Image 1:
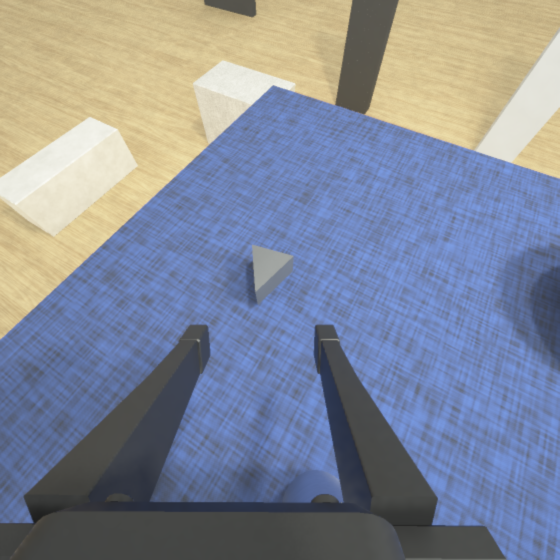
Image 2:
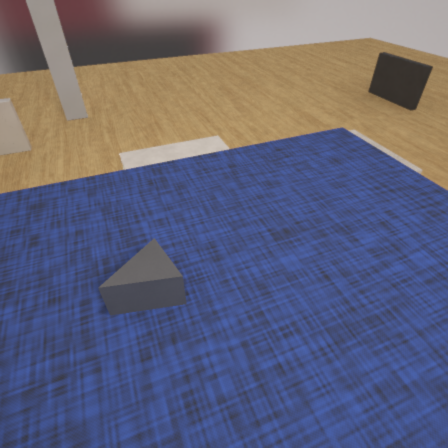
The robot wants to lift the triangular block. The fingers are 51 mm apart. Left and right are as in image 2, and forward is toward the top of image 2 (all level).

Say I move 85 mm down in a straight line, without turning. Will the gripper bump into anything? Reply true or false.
true
